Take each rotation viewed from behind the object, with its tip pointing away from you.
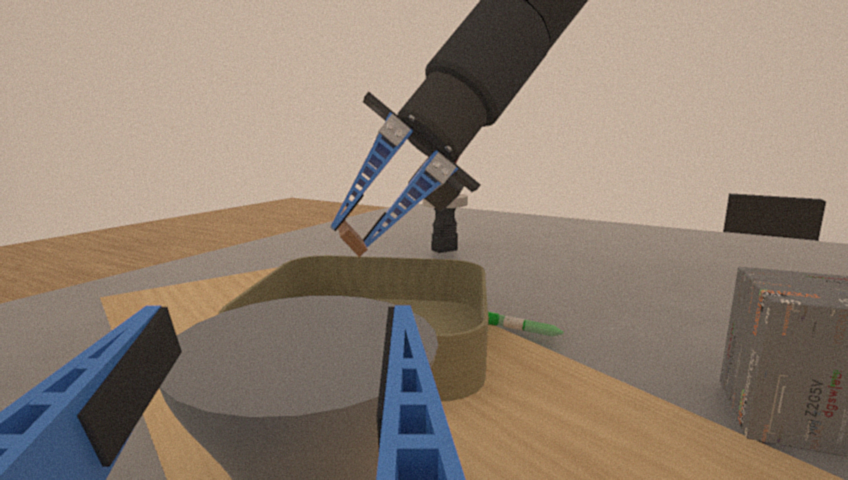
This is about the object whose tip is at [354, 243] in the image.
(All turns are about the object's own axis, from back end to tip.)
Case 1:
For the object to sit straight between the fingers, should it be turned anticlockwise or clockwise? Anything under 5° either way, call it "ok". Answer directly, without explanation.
Clockwise
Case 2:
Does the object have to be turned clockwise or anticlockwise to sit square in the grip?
Clockwise
